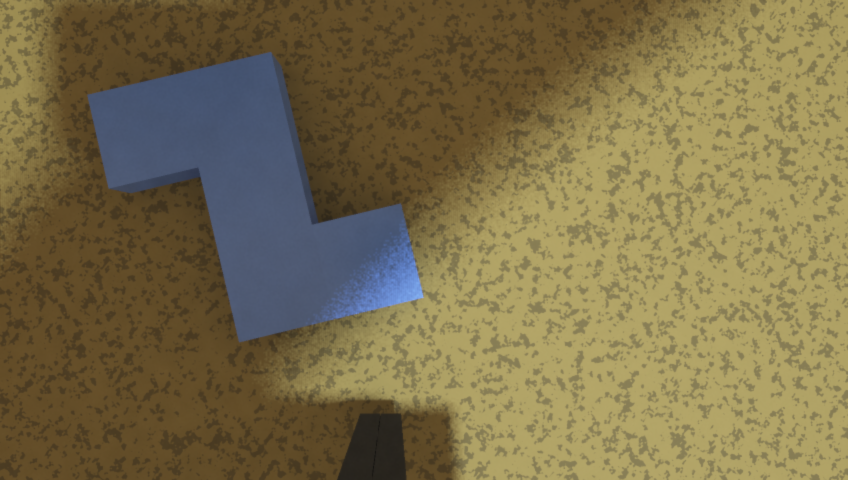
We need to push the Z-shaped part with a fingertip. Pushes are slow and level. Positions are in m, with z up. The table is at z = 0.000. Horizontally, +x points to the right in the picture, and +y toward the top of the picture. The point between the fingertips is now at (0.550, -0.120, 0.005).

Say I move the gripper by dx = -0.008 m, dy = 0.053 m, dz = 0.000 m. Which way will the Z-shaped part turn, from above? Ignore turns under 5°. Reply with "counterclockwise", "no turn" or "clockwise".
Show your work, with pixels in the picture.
The push goes from (381, 424) to (354, 234).
In the picture, it goes mostly up.
The center of mass is at (261, 198).
The push's line passes right of the center of mass.
Pushing up, right of the center of mass, turns it counterclockwise.
Answer: counterclockwise
